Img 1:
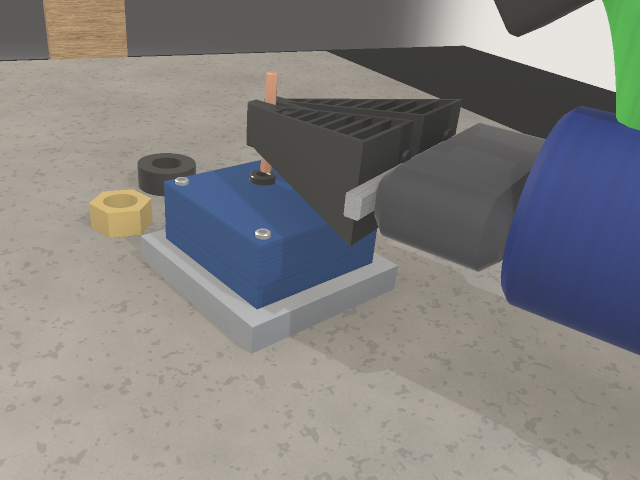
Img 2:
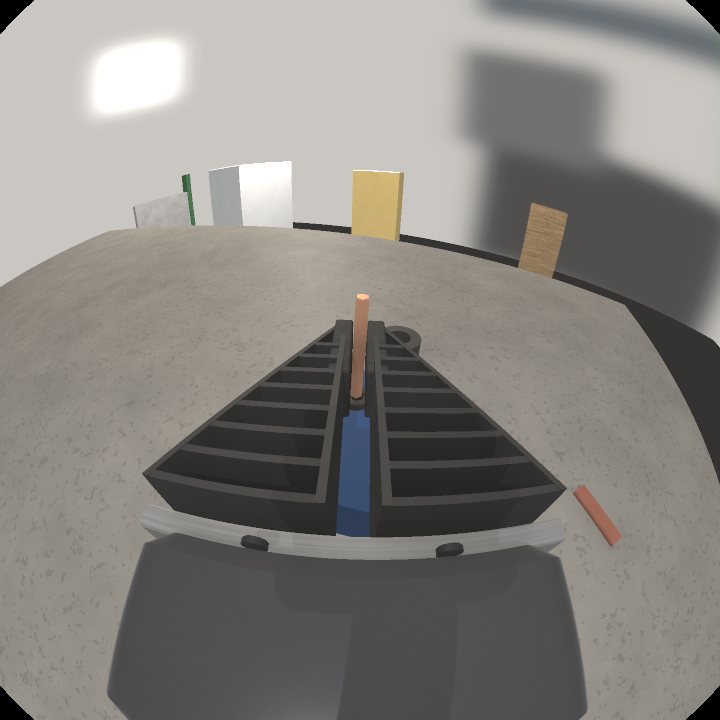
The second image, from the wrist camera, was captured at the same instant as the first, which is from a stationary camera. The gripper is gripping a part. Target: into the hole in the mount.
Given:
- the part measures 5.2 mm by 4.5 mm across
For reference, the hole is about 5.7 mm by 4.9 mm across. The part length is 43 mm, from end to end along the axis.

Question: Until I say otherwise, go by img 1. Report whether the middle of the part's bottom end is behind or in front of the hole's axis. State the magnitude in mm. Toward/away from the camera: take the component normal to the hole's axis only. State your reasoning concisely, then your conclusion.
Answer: Img 1: bottom at [265, 171], hole at [263, 174]
Img 2: bottom at [356, 394], hole at [356, 395]
Let g be the gap along the axis, d the offset away from img 1's camera, and s the offset to the right in img 1
s ≈ 1.0 mm
In img 1 it looks 1.3 mm out along the axis: 0.93 g + 0.38 d = 1.3
In img 2 it looks -0.3 mm across the axis (right is positive): 0.79 d + 0.62 s = -0.3
Solving: g = 1.9 mm, d = -1.2 mm
Final answer: 1.2 mm in front
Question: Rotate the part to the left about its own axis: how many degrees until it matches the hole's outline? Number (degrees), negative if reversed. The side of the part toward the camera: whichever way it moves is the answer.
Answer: +13
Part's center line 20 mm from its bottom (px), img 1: [268, 127]
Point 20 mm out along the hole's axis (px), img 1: [265, 130]
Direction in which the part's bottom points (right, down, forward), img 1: [-0.10, 0.89, 0.45]
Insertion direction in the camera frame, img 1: [-0.08, 0.88, 0.47]
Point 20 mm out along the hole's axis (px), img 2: [358, 355]
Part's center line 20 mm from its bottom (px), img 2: [358, 354]
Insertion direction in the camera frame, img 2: [-0.03, 0.80, 0.60]
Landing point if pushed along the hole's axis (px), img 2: [355, 397]
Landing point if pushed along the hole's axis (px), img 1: [265, 175]
